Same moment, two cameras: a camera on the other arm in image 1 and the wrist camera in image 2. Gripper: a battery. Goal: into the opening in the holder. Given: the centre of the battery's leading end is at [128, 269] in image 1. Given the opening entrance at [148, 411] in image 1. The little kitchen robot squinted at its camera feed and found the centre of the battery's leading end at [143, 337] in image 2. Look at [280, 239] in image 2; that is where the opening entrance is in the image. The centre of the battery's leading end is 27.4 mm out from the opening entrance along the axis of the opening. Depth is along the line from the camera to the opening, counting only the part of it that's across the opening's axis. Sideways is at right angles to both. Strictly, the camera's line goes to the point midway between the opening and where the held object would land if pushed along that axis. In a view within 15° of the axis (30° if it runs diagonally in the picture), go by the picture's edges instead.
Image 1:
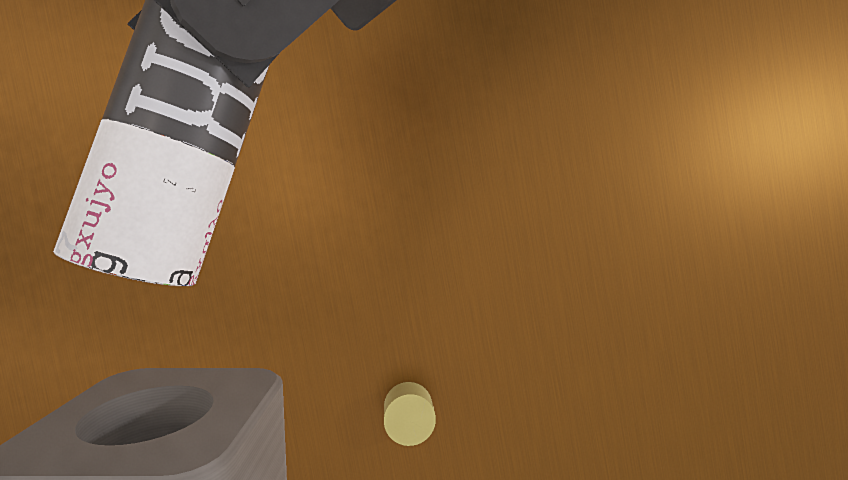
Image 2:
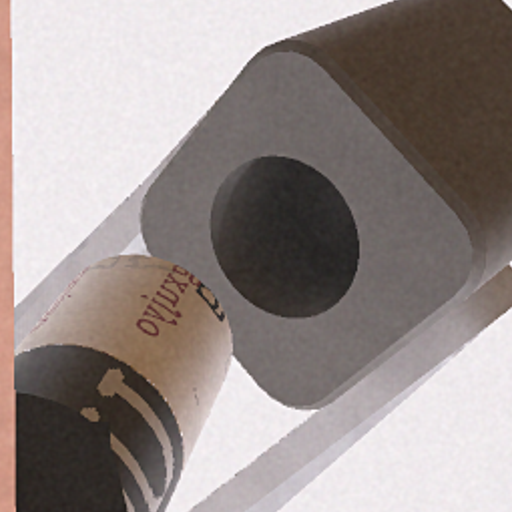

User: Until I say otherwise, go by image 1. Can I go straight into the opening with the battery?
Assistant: Not yet. Tilt the battery's tail end 21 degrees left, pivoting on its tip. Move the battery 1.1 mm right and 3.7 mm away from the camera. Then slide it straight in.
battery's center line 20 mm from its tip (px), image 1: [167, 157]
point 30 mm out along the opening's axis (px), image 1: [134, 250]
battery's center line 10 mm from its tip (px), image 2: [117, 379]
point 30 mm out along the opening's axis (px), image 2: [140, 321]
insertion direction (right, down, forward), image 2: [0.66, -0.38, 0.64]
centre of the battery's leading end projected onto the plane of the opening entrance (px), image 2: [269, 261]
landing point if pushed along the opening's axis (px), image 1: [141, 422]
